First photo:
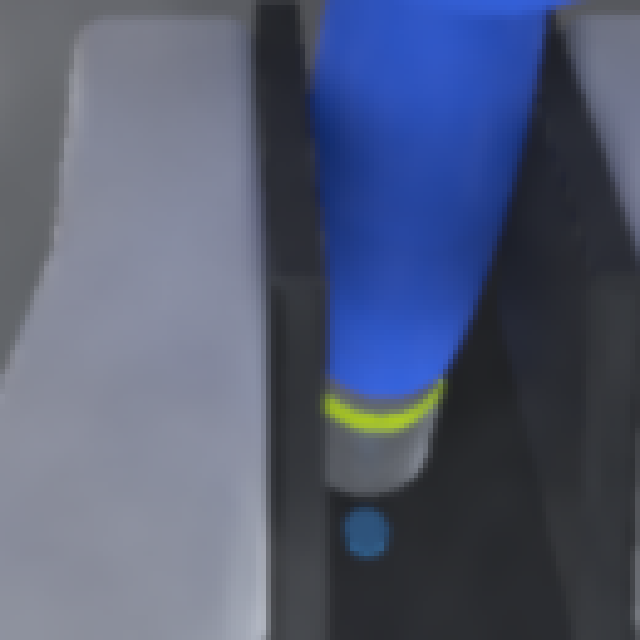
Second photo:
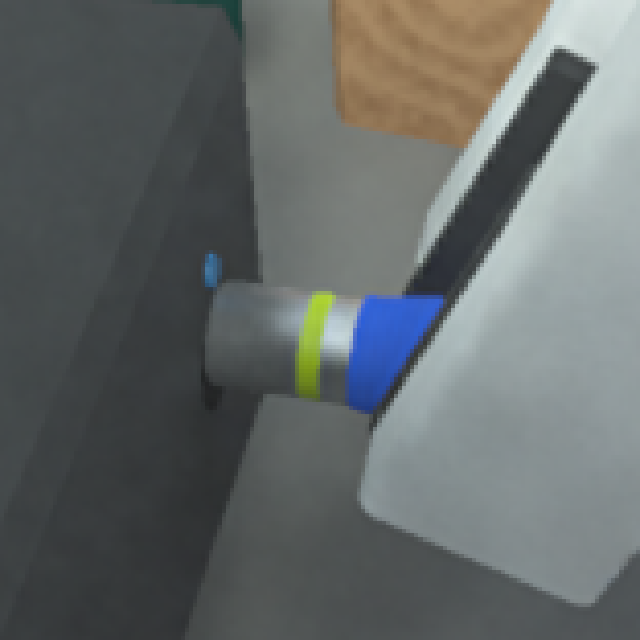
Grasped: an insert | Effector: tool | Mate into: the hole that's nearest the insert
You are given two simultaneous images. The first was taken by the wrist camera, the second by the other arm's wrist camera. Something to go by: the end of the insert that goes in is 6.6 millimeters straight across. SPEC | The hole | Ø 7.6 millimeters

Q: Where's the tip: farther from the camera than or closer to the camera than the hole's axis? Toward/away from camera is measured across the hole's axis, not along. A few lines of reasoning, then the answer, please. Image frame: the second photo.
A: The second photo: tip at (219, 332), hole at (217, 352)
The first photo: tip at (359, 431), hole at (355, 400)
Let g be the gap along the axis, d the offset away from the second photo's camera, and s the offset downward in the second photo
s ≈ -1.2 mm
In the second photo it looks 0.0 mm out along the axis: 0.97 g + 0.23 d = 0.0
In the first photo it looks 0.4 mm across the axis (right is positive): -0.84 d + 0.55 s = 0.4
Solving: g = 0.3 mm, d = -1.3 mm
=> closer

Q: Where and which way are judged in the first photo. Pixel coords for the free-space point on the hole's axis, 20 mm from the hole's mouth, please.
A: (382, 153)

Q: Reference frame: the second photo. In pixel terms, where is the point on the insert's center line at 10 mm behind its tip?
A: (376, 355)

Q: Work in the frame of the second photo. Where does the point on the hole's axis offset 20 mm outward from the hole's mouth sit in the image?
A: (533, 387)

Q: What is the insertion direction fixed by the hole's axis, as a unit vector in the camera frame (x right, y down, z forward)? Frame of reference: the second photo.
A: [-0.99, -0.11, 0.12]

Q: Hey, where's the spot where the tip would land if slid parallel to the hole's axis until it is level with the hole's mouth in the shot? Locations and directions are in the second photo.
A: (214, 331)

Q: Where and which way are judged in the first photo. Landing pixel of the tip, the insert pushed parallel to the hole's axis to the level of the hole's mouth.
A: (359, 434)
